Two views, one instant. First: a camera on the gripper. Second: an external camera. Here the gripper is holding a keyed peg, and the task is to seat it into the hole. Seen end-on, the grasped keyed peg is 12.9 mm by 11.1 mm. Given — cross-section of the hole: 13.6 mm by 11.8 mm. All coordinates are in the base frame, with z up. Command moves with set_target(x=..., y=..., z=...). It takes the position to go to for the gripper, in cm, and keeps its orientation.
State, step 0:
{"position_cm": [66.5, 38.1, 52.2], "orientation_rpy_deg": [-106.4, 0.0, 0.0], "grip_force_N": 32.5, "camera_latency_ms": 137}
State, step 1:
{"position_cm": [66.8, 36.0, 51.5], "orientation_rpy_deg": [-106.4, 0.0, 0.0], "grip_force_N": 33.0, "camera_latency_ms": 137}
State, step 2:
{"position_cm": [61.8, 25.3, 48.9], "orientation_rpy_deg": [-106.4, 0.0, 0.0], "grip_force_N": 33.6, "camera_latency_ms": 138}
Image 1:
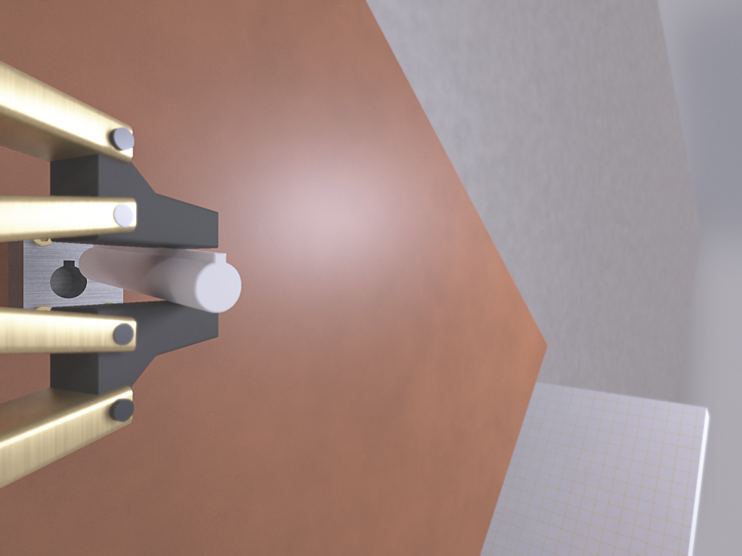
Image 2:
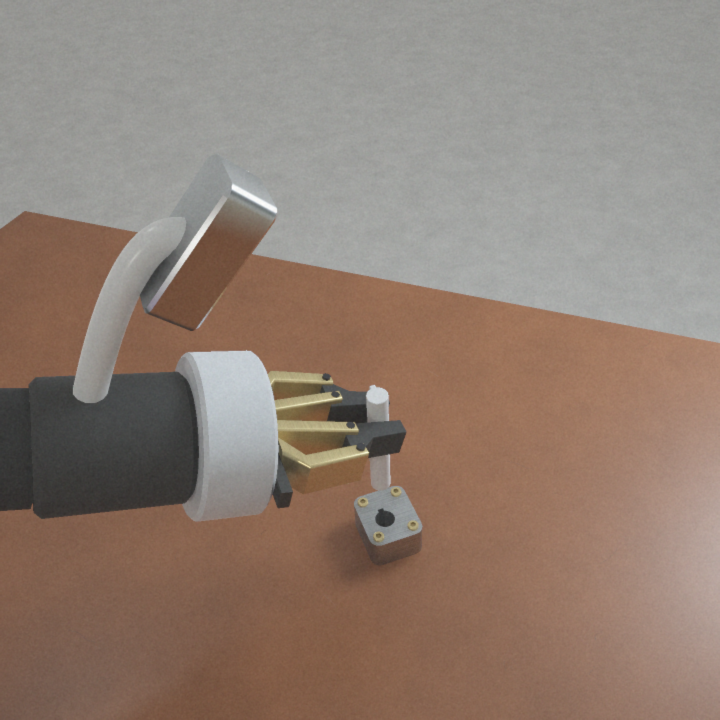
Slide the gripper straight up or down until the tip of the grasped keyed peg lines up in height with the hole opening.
set_target(x=61.8, y=25.3, z=46.3)
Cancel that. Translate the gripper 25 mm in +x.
set_target(x=64.3, y=25.3, z=48.9)
